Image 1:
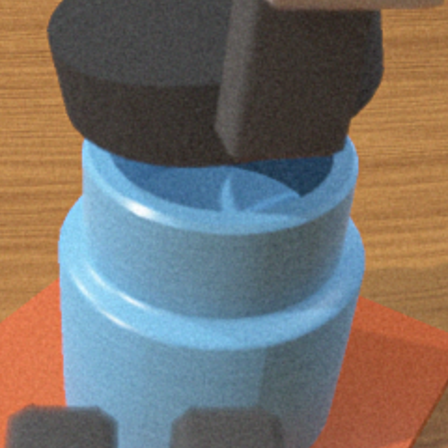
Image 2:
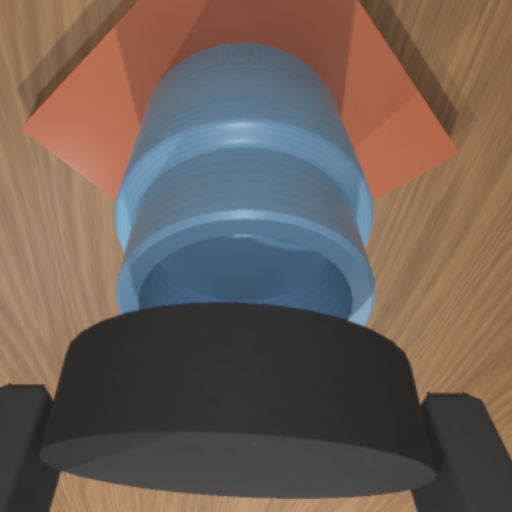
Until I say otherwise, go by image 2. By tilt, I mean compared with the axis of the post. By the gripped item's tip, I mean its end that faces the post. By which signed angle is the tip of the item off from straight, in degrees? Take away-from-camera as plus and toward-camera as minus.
-11°

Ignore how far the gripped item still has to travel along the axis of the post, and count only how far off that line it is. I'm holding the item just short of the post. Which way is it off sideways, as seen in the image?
Left.

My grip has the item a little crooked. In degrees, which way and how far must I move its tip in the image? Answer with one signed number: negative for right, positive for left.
2°
